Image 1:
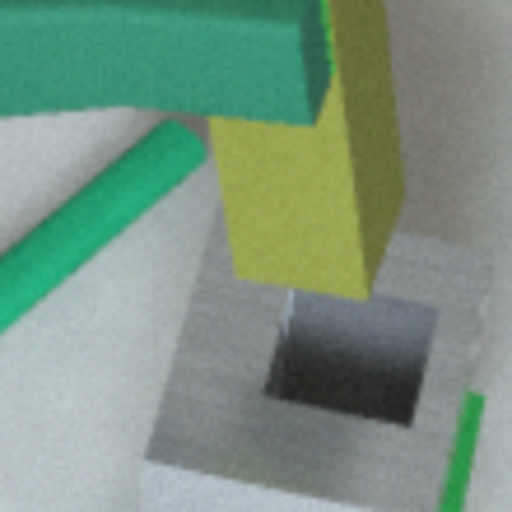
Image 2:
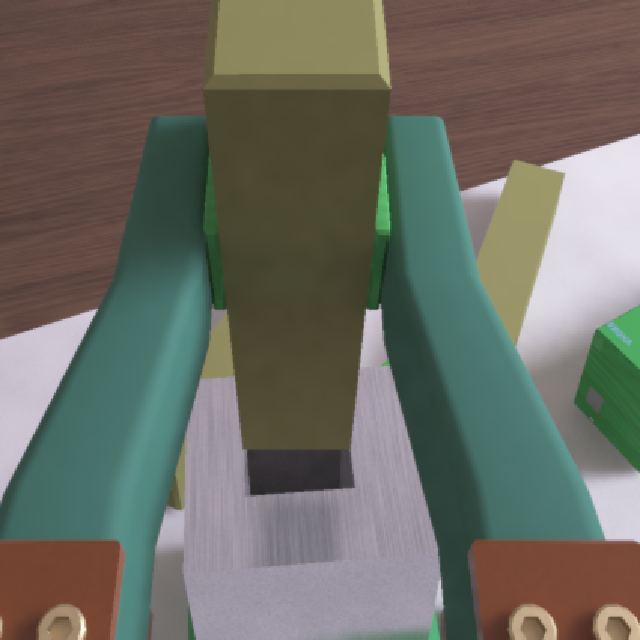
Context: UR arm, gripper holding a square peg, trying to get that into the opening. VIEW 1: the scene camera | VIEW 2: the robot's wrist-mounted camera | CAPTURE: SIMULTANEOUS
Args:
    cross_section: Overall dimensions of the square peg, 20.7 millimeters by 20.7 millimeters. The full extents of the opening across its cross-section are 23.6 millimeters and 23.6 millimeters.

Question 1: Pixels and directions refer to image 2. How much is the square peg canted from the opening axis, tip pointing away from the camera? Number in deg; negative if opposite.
9
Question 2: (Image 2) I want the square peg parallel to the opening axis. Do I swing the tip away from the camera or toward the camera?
Toward
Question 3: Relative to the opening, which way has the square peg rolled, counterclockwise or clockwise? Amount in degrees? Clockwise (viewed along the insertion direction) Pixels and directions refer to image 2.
Clockwise, 4 degrees
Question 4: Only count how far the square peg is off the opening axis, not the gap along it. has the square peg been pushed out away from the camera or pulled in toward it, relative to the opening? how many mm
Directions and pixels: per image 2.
pulled in toward the camera, 7.0 mm
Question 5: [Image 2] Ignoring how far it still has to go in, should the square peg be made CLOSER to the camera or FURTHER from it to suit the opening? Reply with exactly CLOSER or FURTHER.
FURTHER
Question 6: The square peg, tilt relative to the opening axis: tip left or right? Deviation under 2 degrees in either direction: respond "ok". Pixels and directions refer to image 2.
ok
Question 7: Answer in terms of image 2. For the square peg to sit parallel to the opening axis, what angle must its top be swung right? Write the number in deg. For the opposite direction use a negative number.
-1
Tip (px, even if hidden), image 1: (321,240)
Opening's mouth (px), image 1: (352,351)
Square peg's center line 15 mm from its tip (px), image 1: (312,178)
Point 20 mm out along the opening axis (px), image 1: (362,277)
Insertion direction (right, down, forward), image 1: [0.02, 0.56, 0.83]
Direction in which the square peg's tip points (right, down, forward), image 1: [0.17, 0.59, 0.79]
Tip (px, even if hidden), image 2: (296,400)
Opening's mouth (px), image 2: (296,442)
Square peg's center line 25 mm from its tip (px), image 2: (296,340)
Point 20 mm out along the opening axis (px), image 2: (295,390)
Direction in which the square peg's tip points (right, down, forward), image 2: [0.00, 0.67, 0.74]
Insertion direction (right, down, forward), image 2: [0.01, 0.78, 0.62]
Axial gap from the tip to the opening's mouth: 26.9 mm
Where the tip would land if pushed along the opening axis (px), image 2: (298,471)
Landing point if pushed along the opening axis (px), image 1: (308,341)
